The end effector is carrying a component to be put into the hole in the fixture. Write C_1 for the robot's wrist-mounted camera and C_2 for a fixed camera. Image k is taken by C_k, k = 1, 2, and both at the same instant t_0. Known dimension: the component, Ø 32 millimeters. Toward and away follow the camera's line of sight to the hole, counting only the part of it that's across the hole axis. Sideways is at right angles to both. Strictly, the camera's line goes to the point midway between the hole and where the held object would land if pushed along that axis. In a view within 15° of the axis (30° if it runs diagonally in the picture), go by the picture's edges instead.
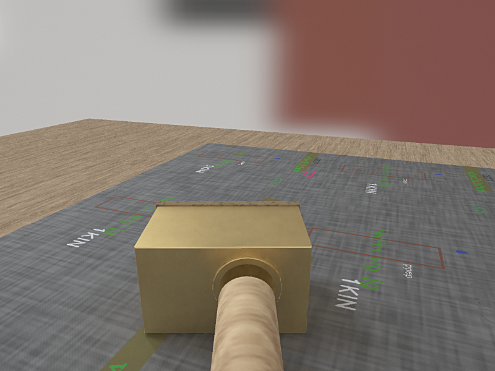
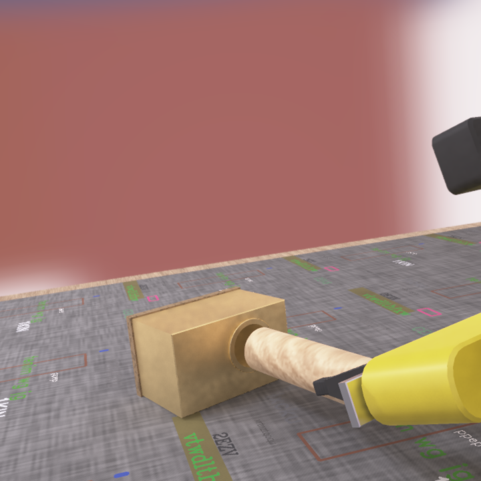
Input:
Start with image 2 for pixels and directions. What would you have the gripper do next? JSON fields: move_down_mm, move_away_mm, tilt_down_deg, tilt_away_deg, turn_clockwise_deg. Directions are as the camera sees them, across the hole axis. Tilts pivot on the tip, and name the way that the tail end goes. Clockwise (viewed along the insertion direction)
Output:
{"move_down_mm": 0.0, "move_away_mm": 0.3, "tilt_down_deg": 0, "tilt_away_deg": 0, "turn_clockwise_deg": 0}
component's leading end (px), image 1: (246, 300)
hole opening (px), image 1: (247, 288)
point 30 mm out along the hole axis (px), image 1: (247, 322)
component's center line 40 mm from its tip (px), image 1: (247, 354)
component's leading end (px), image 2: (261, 348)
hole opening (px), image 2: (252, 345)
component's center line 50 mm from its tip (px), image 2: (307, 364)
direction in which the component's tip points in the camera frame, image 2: [-0.59, -0.07, 0.81]
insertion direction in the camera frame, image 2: [-0.59, -0.07, 0.81]
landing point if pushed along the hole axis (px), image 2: (251, 345)
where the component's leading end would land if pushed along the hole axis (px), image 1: (246, 288)
